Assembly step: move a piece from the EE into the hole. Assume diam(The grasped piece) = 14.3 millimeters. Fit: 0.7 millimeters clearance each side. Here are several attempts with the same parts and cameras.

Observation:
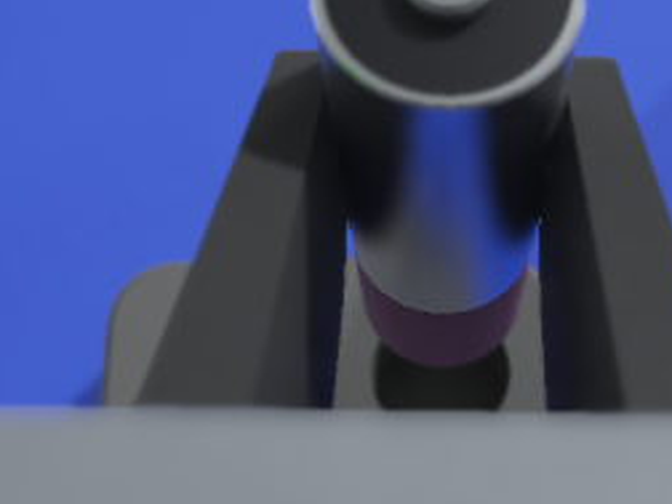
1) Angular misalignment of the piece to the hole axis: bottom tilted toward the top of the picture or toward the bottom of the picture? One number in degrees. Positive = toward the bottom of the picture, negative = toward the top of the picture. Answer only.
0
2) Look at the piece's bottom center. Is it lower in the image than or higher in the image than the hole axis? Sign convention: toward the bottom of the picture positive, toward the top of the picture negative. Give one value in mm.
0.0
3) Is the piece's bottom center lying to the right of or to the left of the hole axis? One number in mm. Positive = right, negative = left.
0.0
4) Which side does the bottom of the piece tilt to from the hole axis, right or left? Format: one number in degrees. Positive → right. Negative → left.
0
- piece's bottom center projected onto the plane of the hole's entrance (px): x=440, y=371
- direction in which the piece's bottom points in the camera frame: [-0.04, 0.40, 0.92]

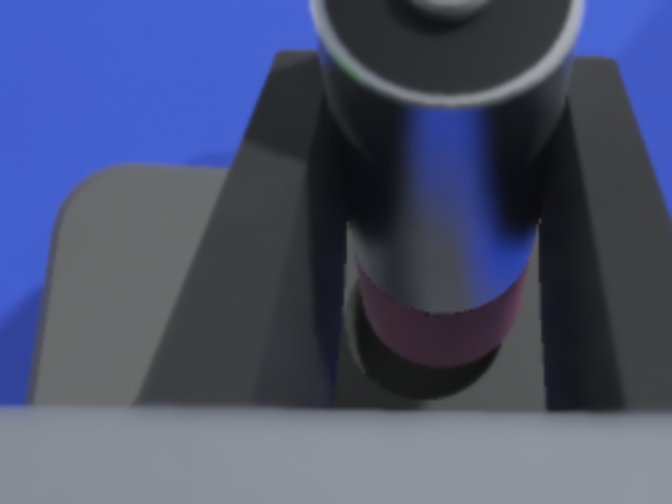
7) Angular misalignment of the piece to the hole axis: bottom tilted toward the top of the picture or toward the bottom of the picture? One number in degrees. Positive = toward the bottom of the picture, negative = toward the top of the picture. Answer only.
9
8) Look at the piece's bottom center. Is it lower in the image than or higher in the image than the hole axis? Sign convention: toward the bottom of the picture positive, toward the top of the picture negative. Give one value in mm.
-1.2
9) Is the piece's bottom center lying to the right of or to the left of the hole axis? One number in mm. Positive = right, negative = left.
1.8
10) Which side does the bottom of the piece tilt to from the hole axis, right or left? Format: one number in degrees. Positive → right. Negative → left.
-1
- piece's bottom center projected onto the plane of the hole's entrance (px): x=443, y=306
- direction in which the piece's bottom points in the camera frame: [-0.04, 0.40, 0.92]

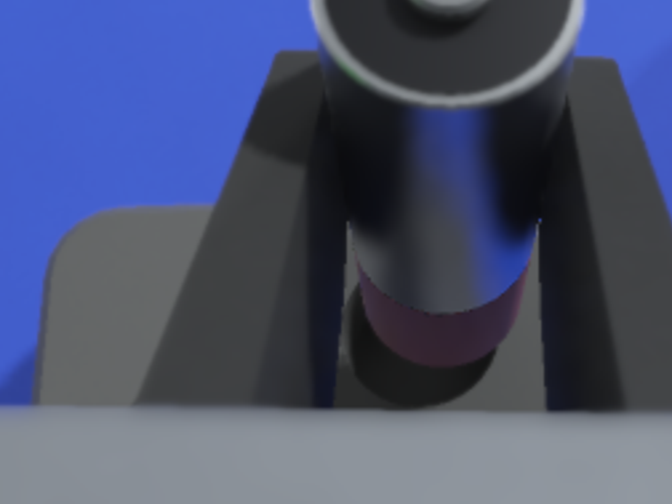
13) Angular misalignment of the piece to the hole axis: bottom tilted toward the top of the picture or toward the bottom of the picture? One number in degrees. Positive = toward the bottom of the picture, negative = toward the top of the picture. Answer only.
2
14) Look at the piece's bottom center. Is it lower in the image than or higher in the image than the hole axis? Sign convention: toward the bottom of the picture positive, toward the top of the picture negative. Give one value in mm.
-0.7
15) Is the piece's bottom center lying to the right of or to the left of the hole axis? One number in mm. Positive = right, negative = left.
2.4
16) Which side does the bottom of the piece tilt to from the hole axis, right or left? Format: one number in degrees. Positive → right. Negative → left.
-2
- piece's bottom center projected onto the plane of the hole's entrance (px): x=444, y=321
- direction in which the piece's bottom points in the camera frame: [-0.04, 0.40, 0.92]

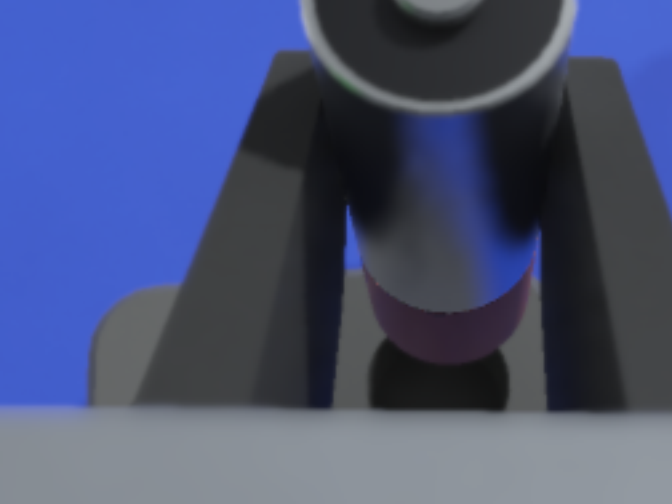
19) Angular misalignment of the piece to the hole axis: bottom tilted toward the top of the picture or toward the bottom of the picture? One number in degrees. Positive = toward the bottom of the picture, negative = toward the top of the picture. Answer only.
0
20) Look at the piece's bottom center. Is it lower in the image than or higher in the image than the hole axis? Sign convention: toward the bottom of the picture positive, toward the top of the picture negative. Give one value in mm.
-2.9
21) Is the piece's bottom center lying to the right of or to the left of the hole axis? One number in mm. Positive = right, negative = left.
0.9
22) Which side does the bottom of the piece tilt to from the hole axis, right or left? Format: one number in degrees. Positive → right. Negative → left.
1
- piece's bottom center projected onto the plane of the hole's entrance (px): x=446, y=358
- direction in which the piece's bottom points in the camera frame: [-0.02, 0.39, 0.92]

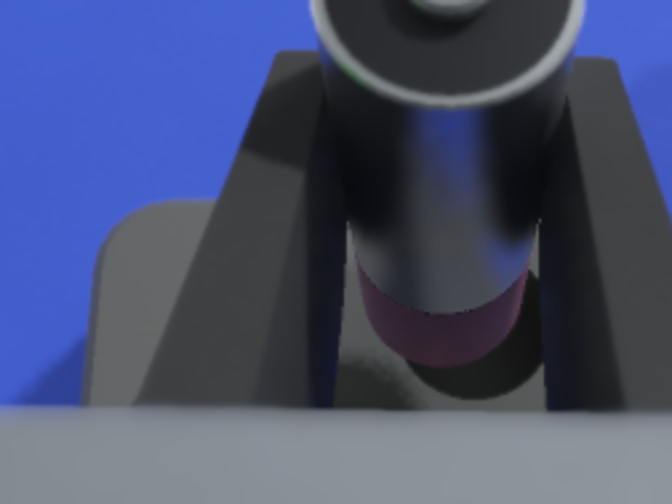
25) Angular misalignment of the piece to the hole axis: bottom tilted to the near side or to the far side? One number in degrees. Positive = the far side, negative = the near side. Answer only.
0
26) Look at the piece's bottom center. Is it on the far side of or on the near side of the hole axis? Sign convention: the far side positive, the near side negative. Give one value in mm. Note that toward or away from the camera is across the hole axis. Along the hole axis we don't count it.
-0.5
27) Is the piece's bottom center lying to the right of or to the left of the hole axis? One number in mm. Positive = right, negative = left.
-3.2
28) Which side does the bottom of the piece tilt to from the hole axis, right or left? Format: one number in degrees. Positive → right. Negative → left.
0
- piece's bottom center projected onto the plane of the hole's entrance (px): x=441, y=324
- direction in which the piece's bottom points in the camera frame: [-0.04, 0.40, 0.92]

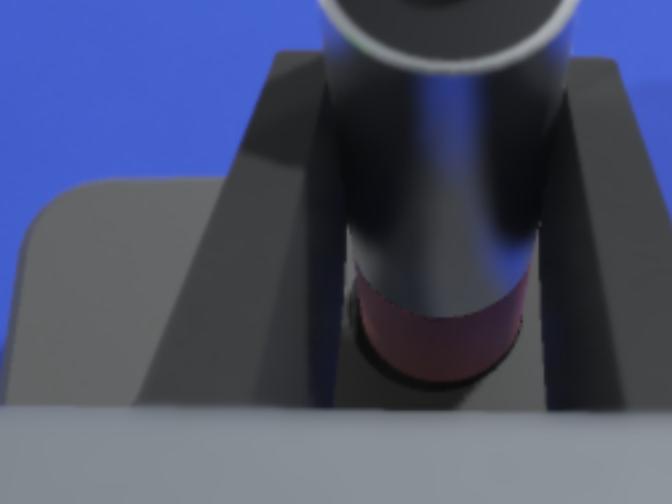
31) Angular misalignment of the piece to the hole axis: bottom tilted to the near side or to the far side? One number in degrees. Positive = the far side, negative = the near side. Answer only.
0
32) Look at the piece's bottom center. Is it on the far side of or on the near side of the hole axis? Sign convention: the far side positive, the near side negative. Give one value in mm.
0.1
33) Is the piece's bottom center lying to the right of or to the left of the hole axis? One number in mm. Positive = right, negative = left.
0.5
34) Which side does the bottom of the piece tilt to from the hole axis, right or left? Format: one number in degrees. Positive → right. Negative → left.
0
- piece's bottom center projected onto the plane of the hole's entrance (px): x=442, y=306
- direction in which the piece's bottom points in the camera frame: [-0.04, 0.45, 0.89]

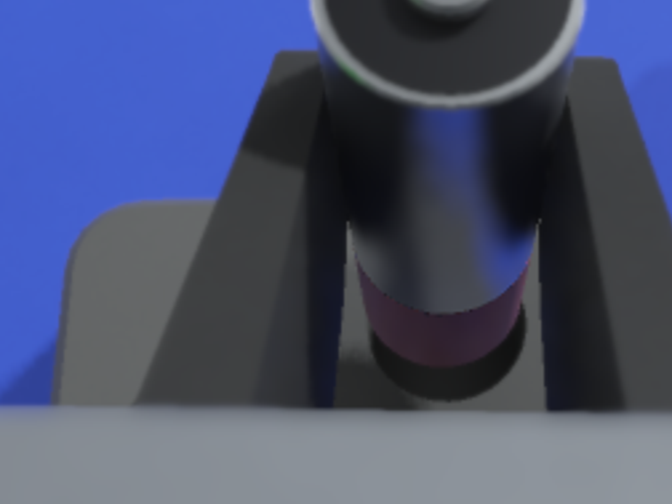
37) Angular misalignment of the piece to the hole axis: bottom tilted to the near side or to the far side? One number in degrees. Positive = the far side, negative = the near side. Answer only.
0
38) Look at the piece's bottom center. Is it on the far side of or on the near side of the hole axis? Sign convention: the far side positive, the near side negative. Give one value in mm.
-0.1
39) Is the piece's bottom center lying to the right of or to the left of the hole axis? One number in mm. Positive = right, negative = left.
-0.5
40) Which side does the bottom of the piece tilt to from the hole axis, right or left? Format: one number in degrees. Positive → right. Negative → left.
0
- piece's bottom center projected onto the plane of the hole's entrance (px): x=441, y=323
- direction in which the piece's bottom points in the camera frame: [-0.04, 0.40, 0.92]

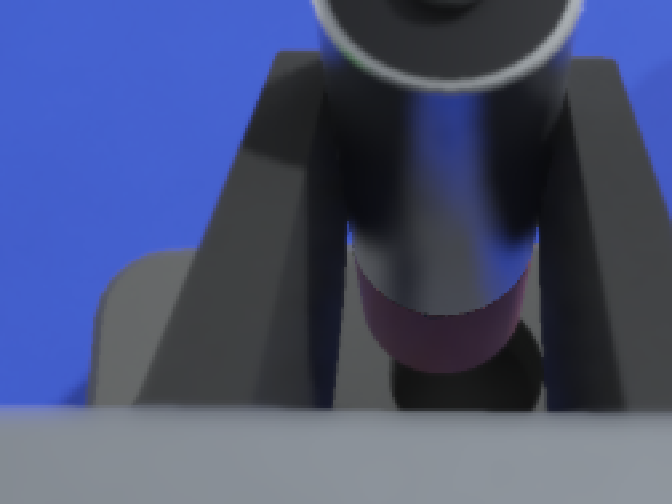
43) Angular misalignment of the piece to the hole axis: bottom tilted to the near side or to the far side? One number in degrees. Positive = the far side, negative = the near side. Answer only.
-2
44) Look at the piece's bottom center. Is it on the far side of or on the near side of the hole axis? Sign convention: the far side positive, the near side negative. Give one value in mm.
2.6
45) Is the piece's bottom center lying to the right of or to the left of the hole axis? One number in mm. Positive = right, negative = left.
-2.7
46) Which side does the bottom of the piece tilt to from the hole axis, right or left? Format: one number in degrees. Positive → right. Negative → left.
0
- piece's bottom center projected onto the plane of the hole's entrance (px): x=441, y=344
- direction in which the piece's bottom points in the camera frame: [-0.04, 0.42, 0.91]
